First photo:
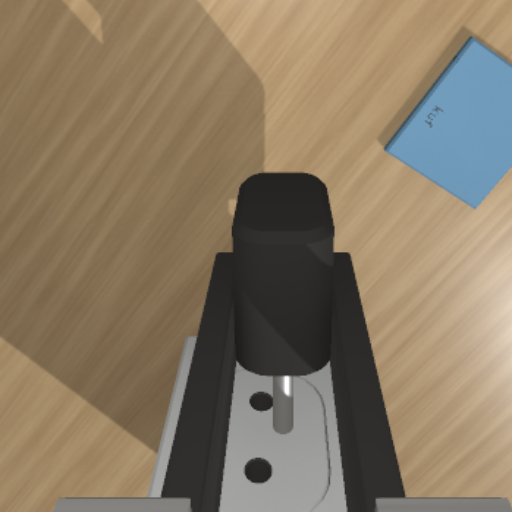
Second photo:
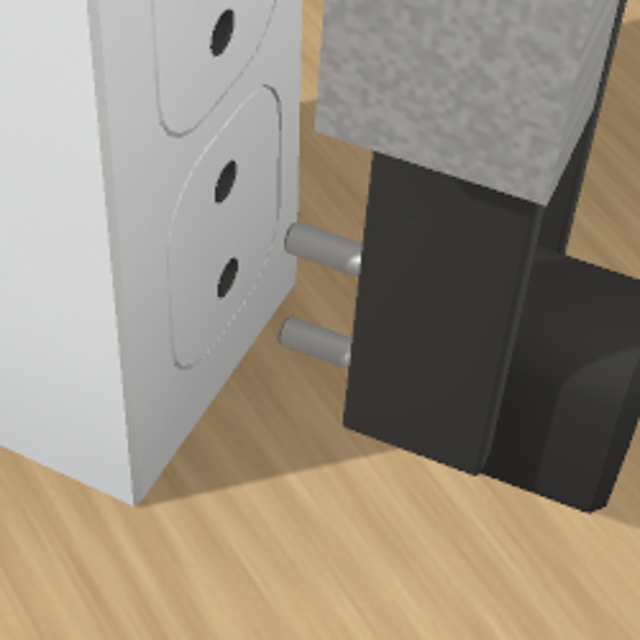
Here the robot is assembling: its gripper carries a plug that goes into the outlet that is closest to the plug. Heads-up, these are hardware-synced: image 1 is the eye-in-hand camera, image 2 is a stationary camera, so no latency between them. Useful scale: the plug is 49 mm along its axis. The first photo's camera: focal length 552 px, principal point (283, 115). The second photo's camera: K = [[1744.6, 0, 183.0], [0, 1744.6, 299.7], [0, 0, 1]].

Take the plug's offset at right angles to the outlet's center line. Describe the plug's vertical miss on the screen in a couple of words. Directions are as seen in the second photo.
Too far down
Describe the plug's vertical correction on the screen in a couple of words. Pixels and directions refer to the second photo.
Move it up
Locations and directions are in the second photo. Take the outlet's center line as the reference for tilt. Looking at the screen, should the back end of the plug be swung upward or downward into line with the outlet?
downward
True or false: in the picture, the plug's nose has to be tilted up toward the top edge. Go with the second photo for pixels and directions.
True
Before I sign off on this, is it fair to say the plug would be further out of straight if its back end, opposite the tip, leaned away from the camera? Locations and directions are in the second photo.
Yes
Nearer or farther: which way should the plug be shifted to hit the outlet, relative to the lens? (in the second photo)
Farther
